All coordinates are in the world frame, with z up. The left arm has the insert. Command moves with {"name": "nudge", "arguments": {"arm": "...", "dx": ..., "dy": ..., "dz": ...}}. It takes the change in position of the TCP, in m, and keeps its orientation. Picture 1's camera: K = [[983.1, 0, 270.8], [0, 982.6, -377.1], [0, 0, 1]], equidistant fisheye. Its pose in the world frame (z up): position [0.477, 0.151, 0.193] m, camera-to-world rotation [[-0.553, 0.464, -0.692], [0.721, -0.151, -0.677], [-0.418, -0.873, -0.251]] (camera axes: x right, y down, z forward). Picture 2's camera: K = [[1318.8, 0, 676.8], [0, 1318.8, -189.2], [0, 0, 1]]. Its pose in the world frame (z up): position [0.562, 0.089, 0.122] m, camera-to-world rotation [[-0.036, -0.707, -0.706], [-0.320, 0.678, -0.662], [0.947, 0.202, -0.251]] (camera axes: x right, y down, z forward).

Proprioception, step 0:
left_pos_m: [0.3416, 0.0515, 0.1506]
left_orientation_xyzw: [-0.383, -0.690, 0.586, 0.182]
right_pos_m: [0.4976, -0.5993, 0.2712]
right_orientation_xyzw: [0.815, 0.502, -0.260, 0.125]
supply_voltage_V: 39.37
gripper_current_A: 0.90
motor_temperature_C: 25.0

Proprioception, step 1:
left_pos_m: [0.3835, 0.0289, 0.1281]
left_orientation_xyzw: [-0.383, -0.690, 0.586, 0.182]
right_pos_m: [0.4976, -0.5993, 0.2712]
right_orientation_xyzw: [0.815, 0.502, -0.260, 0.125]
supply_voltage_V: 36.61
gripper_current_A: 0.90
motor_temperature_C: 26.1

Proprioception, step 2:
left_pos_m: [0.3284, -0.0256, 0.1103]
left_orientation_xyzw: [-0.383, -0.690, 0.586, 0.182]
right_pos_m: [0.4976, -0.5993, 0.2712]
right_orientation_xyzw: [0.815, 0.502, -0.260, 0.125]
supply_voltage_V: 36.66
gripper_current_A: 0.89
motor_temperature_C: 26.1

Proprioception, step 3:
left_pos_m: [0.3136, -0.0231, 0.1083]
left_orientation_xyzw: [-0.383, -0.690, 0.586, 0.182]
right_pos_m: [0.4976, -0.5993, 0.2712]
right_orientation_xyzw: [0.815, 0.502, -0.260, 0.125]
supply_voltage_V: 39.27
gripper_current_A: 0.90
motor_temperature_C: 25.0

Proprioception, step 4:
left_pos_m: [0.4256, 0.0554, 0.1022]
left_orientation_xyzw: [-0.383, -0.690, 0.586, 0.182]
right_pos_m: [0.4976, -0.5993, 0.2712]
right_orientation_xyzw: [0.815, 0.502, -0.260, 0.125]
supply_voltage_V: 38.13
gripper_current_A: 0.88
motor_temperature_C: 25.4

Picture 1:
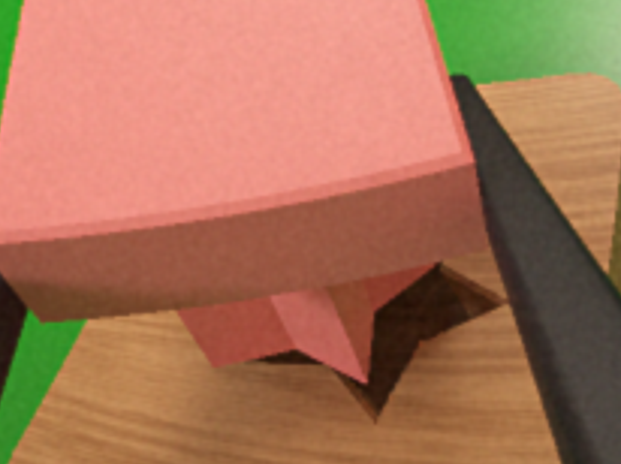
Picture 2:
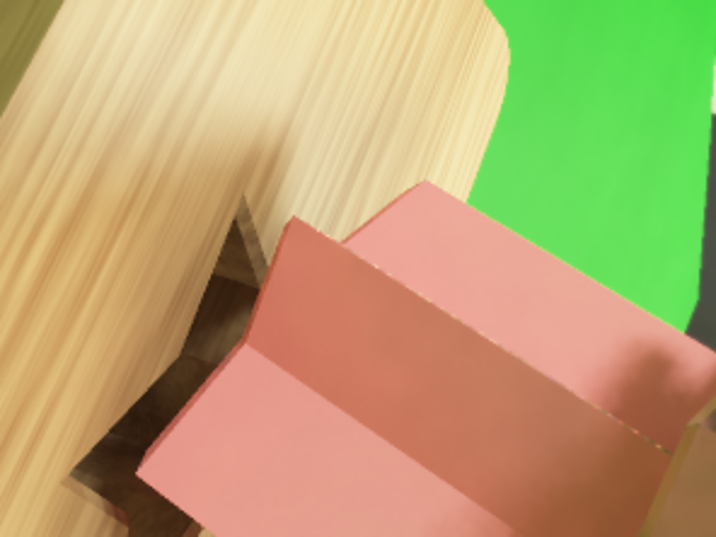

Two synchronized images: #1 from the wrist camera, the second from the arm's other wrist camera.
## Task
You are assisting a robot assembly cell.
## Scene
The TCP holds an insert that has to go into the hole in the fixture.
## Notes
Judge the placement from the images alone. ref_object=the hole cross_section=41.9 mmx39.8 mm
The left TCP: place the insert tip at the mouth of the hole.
{"name": "nudge", "arguments": {"arm": "left", "dx": -0.0038, "dy": 0.0075, "dz": -0.0050}}

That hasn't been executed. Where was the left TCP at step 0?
[0.3416, 0.0515, 0.1506]

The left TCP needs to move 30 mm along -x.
{"name": "nudge", "arguments": {"arm": "left", "dx": -0.0300, "dy": 0.0000, "dz": 0.0000}}
